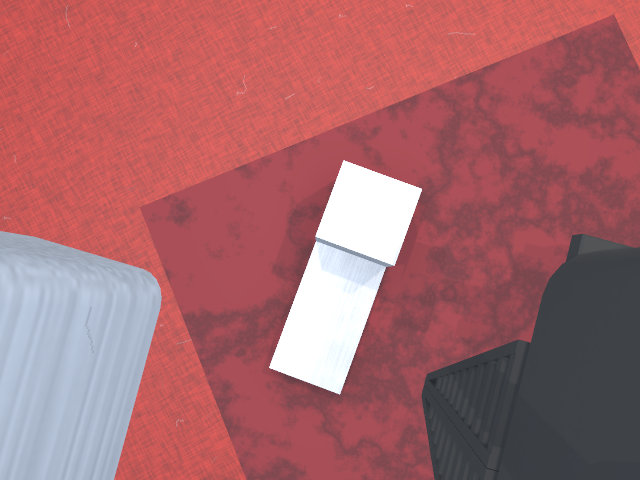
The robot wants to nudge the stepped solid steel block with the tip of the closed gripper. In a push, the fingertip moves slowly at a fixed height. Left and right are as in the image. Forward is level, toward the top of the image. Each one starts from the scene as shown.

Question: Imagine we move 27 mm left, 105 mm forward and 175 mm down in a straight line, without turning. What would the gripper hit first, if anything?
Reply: The stepped solid steel block

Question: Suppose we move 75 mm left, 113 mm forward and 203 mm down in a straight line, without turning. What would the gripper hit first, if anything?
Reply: The stepped solid steel block

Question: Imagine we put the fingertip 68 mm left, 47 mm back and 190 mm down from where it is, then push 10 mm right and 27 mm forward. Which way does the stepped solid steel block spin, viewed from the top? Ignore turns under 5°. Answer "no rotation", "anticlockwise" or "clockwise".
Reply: no rotation

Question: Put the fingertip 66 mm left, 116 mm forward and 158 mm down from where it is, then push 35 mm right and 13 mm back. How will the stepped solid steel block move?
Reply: It slides, and turns clockwise by about 10° (seen from above).

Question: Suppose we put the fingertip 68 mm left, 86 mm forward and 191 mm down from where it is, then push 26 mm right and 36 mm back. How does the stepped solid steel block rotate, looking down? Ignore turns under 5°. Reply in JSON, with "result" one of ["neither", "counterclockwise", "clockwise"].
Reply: {"result": "counterclockwise"}

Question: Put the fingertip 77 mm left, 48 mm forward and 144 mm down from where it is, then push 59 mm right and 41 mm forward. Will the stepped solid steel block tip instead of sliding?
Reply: No.
